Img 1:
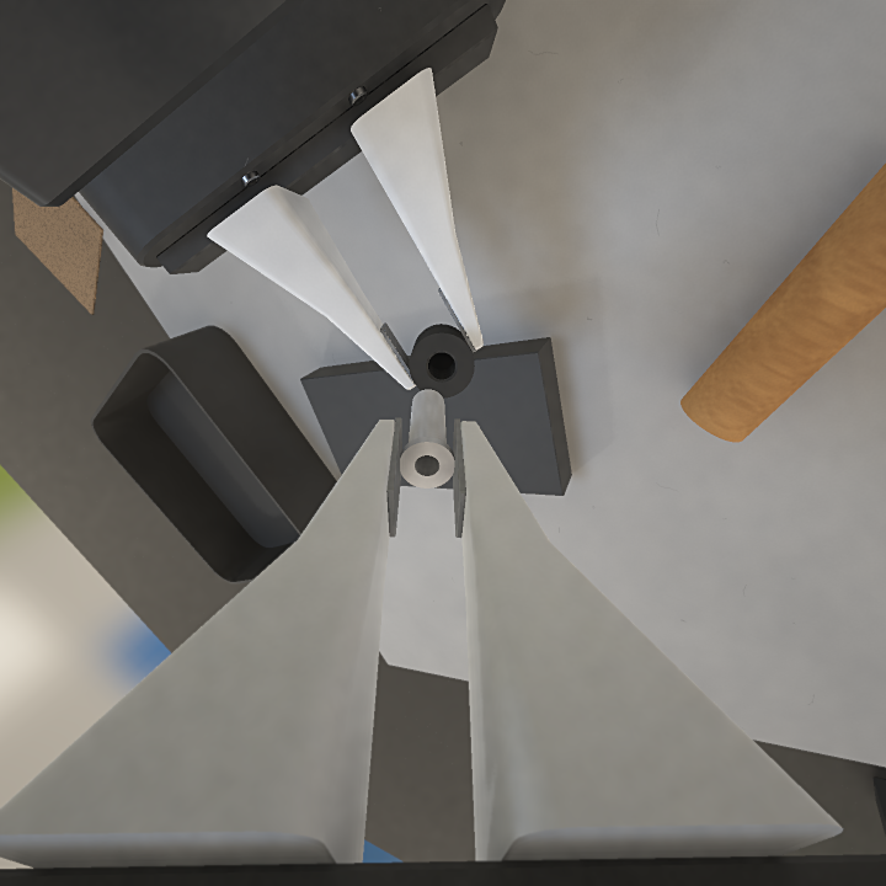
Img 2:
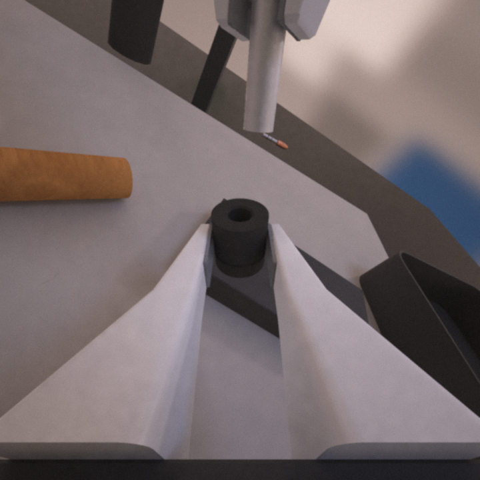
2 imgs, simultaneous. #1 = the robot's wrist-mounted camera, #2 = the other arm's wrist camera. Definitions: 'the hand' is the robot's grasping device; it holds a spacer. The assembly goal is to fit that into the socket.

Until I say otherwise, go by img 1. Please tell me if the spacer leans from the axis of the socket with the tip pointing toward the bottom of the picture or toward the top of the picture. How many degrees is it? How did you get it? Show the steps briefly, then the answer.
Tip at x=428, y=404
20 mm back along its center line: x=427, y=444
If it were straight, that would be at x=426, y=431
The difference has a component of 13.1 px toward the bottom of the picture
At about 4.32 px/mm, that's 13.1 / 4.32 = 3.0 mm
Its tail end leans asin(3.0 / 20) = 9° that way, so its tip points toward the top of the picture
So: Up, 9 degrees

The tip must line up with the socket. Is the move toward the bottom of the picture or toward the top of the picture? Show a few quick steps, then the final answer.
Tip at x=428, y=404, socket at x=441, y=366
Gap along the axis ≈ 27.2 mm
Pushed straight in, it lands at x=430, y=378
Its miss has a component of 12.1 px toward the bottom of the picture
Scale that way ≈ 3.14 px/mm
Offset = 12.1 / 3.14 = 3.9 mm
So: Up

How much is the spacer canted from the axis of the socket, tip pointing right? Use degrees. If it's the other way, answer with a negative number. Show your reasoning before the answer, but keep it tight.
Tip at x=428, y=404
20 mm back along its center line: x=427, y=444
If it were straight, that would be at x=426, y=431
The difference has a component of 1.2 px right
At about 4.65 px/mm, that's 1.2 / 4.65 = 0.3 mm
Its tail end leans asin(0.3 / 20) = 1° that way, so its tip points left
So: -1
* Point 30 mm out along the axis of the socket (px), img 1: x=442, y=392
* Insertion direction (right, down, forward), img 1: [-0.01, -0.38, 0.92]
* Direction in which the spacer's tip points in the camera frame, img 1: [-0.02, -0.52, 0.86]
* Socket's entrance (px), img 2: x=239, y=213
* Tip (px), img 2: x=258, y=130
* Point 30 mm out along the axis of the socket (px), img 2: x=239, y=120
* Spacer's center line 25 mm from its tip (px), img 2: x=270, y=6
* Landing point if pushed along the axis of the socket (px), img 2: x=254, y=211
